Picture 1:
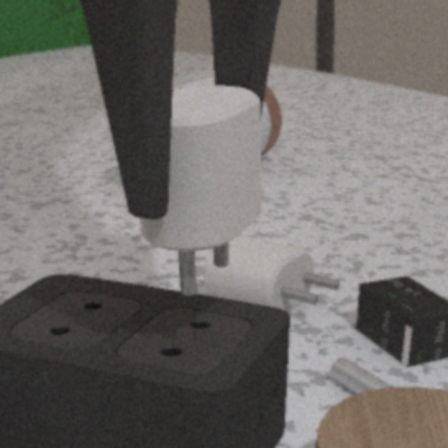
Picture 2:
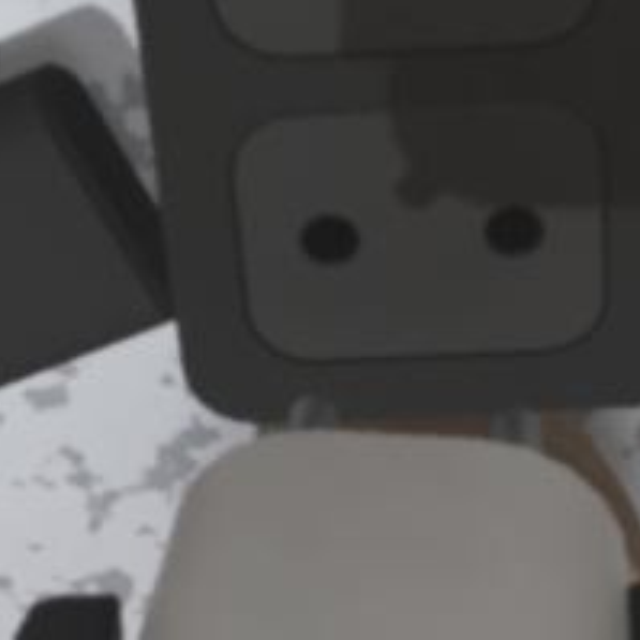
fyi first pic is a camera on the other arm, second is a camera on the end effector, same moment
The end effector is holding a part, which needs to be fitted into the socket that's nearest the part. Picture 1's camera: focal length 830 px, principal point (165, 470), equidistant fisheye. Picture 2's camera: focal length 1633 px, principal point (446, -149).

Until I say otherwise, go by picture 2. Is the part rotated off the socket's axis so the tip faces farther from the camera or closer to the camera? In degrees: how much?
0°

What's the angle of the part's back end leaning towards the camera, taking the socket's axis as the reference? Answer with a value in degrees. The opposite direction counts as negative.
0

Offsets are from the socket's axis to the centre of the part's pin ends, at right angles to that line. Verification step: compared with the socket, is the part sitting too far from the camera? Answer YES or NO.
YES

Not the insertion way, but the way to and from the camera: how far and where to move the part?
7 mm closer to the camera

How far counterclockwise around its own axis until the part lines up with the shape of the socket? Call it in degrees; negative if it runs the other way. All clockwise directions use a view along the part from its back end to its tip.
4

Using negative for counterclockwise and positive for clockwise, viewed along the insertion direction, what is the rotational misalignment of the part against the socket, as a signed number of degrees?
+4°

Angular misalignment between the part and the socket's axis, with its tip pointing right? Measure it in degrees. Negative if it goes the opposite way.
4

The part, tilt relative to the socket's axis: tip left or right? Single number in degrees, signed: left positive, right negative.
-4

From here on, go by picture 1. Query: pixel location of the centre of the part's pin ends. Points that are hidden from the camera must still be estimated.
(205, 278)

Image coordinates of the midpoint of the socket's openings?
(186, 337)

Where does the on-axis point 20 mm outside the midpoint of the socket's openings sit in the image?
(184, 272)

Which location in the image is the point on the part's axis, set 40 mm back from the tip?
(198, 137)

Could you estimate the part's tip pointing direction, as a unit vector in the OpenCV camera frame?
[0.07, 0.78, 0.63]

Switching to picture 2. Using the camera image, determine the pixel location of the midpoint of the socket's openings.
(422, 236)

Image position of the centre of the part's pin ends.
(416, 417)

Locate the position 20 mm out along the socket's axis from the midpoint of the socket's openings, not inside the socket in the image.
(419, 363)

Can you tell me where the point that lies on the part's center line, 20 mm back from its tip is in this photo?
(395, 583)

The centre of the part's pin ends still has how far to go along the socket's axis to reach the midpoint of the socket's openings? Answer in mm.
19 mm

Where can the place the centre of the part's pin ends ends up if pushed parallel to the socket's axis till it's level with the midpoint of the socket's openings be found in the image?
(419, 290)

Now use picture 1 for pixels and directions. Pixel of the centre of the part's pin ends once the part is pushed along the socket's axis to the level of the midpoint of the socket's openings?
(206, 342)

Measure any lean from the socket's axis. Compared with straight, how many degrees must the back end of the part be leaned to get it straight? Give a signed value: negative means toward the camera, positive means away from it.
+4°
